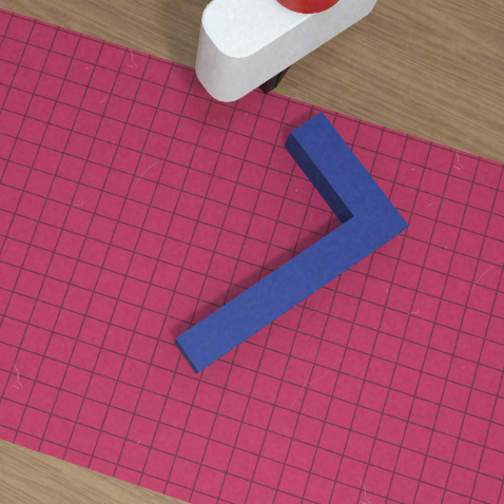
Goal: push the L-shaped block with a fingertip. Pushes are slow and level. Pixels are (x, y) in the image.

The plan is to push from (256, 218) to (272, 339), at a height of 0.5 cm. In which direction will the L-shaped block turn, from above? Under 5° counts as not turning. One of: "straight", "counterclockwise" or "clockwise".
counterclockwise
